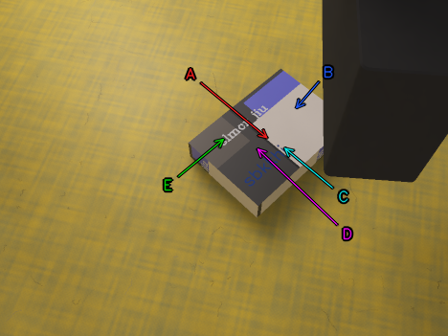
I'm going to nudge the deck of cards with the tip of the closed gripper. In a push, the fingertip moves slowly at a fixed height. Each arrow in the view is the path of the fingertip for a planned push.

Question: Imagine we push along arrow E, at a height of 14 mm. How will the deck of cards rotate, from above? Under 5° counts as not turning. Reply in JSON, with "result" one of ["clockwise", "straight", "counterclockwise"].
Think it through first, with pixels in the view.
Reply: The push goes from (178, 176) to (223, 139).
In the view, it goes mostly right.
The center of mass is at (269, 138).
The push's line passes above the center of mass.
Pushing right, above the center of mass, turns it clockwise.
Answer: {"result": "clockwise"}
